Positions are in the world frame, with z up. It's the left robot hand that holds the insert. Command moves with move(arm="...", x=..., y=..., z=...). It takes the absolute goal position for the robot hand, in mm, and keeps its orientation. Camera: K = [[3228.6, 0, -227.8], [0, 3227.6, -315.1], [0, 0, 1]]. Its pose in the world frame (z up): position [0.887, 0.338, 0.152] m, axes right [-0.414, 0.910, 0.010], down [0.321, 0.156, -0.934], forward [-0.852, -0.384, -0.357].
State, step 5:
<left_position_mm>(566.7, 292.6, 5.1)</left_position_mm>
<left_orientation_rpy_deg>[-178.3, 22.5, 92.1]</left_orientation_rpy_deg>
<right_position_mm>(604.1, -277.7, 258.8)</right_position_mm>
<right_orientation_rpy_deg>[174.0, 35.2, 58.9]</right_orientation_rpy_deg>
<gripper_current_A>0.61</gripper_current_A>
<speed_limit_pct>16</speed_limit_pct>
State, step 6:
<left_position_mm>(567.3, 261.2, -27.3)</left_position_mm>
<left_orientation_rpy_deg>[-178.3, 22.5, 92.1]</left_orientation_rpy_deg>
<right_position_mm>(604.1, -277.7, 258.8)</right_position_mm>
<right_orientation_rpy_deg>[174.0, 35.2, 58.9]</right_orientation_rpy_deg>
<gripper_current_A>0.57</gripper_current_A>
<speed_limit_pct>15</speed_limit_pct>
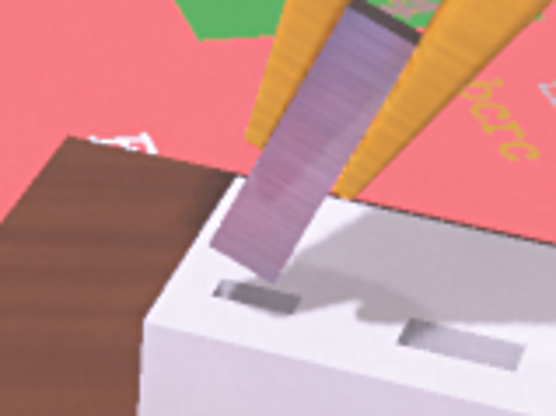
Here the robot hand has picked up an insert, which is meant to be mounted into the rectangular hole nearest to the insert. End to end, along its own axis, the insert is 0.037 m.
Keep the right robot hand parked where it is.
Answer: move(arm="right", x=604.1, y=-277.7, z=258.8)
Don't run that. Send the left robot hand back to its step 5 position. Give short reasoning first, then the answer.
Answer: Now at (567.3, 261.2, -27.3)
Move by (-0.6, 31.4, 32.4)
x: 567.3 - 0.6 = 566.7
y: 261.2 + 31.4 = 292.6
z: -27.3 + 32.4 = 5.1
Final answer: move(arm="left", x=566.7, y=292.6, z=5.1)
